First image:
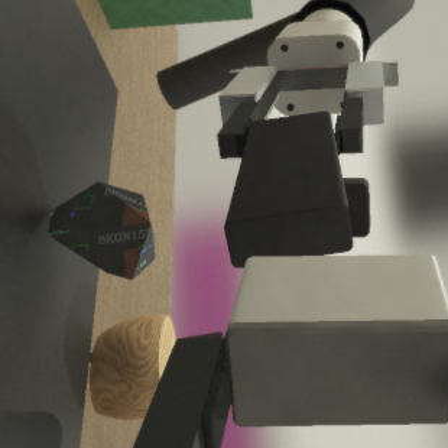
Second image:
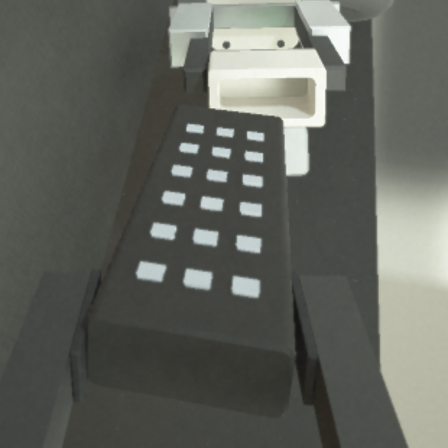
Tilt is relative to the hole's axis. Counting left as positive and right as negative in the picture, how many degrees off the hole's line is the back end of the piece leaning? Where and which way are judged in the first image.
4°

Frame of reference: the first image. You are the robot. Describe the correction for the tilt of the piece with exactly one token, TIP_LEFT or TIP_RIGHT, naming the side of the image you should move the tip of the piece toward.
TIP_LEFT

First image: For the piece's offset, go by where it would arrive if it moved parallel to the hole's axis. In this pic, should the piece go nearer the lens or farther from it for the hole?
Nearer

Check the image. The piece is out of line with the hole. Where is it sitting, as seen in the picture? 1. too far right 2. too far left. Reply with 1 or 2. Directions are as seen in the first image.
2

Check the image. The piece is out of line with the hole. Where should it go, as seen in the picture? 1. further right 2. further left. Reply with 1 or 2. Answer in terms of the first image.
1

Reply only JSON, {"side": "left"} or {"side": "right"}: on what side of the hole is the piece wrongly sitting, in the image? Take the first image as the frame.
{"side": "left"}
